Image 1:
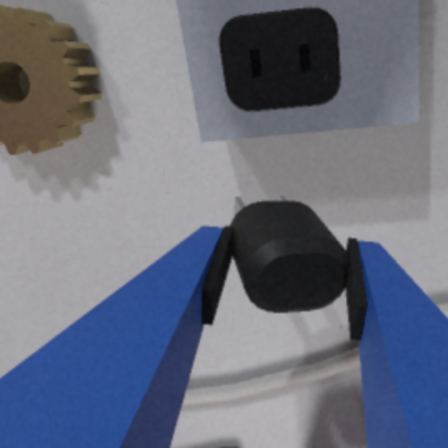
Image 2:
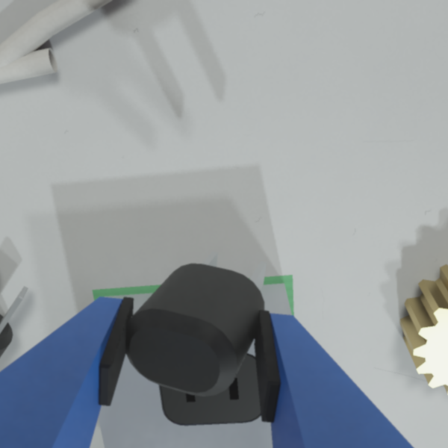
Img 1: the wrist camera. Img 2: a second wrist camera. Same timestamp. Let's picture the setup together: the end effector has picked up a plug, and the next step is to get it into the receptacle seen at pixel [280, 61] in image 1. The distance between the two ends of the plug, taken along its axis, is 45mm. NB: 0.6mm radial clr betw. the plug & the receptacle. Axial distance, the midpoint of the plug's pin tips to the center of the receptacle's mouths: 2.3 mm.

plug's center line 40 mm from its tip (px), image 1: [295, 270]
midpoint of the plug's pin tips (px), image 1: [258, 206]
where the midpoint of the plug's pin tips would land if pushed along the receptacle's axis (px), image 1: [259, 203]
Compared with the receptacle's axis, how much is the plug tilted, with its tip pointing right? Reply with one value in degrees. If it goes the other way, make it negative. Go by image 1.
-16
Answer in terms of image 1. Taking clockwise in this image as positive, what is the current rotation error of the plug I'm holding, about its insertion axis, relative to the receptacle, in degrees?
+11°
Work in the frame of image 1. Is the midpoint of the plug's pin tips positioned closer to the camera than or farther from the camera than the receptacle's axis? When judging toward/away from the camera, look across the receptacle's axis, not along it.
farther
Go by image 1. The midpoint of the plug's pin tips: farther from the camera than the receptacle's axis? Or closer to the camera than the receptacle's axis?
farther
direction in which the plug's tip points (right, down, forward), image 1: [-0.23, -0.37, 0.90]
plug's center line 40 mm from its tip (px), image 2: [183, 346]
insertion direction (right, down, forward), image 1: [0.07, -0.42, 0.91]
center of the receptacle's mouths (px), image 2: [211, 390]
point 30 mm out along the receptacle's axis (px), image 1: [271, 82]
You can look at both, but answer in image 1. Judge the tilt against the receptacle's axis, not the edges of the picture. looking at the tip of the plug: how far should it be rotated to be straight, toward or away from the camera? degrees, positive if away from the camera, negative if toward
-7°
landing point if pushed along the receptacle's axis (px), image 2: [237, 263]
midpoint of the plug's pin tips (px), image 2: [238, 267]
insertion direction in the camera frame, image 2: [0.07, -0.42, 0.91]
